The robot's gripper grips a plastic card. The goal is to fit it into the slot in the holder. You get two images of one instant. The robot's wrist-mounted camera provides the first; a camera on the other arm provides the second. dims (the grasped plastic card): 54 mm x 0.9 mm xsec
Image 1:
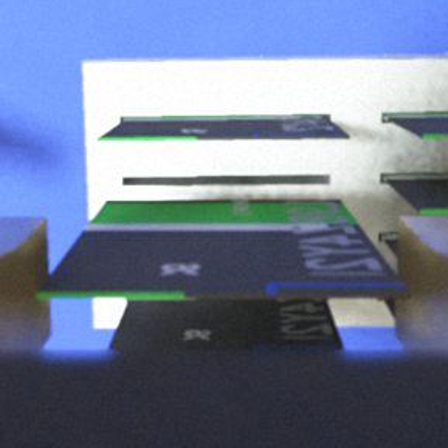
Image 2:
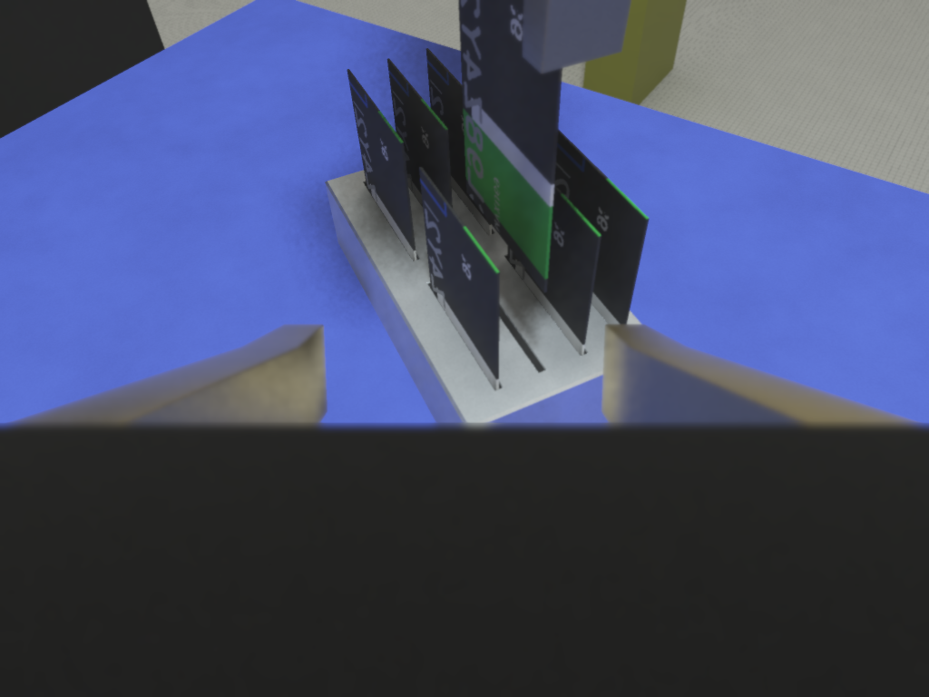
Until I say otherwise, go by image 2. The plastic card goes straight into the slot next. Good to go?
Yes. It's lined up and straight, so push it straight in.
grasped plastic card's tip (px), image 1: (223, 200)
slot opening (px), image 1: (225, 180)
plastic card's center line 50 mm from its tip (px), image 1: (223, 245)
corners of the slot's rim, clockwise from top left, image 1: (122, 176), (329, 174), (329, 183), (122, 186)
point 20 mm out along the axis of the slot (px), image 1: (225, 191)
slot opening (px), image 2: (503, 316)
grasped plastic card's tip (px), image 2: (503, 238)
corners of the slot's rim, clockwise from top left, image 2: (466, 269), (472, 267), (545, 369), (538, 372)
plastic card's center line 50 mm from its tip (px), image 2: (504, 92)
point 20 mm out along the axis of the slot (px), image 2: (504, 275)
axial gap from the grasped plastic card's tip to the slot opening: 36.4 mm
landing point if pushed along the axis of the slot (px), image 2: (502, 317)
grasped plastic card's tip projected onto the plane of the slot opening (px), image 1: (224, 178)
